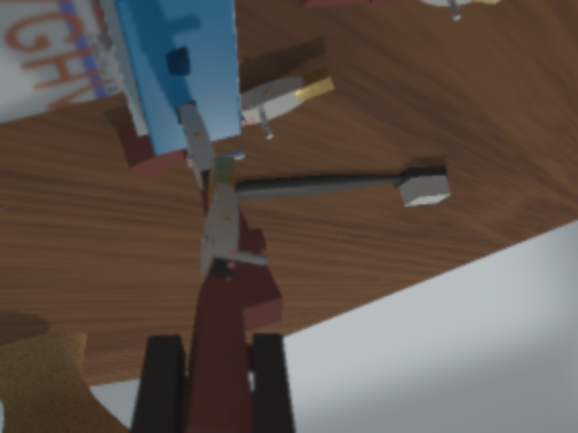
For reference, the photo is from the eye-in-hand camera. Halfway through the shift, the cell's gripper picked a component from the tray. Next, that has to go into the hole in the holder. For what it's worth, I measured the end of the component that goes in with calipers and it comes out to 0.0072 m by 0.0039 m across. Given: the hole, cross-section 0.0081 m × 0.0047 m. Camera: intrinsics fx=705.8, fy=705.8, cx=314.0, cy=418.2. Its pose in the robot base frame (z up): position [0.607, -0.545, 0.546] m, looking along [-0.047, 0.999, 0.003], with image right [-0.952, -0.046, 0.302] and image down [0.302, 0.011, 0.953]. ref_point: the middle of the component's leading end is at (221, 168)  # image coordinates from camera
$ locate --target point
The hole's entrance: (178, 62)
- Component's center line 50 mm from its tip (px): (215, 395)
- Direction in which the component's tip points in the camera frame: [-0.03, -0.91, 0.41]
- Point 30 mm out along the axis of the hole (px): (221, 186)
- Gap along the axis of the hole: 25.6 mm
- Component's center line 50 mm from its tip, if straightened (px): (303, 398)
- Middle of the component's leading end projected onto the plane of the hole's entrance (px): (184, 64)

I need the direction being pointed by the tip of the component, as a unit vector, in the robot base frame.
[-0.26, 0.40, -0.88]

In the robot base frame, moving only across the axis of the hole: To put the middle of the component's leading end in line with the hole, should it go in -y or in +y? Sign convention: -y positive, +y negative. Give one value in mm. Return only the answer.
0.9

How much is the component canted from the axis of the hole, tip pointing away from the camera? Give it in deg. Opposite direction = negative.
11.9

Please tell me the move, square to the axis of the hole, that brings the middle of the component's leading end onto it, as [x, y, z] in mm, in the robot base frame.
[1.1, -0.9, -0.2]

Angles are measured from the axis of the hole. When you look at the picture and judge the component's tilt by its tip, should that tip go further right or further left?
The tip should go further left.

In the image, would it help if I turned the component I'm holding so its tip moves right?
No

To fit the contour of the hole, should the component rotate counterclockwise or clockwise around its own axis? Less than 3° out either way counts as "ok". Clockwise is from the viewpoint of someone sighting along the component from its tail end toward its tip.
Counterclockwise

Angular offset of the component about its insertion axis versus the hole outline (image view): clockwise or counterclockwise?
clockwise

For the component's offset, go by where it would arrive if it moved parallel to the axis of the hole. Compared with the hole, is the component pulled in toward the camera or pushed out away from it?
Pushed out

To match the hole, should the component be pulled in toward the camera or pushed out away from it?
Pulled in
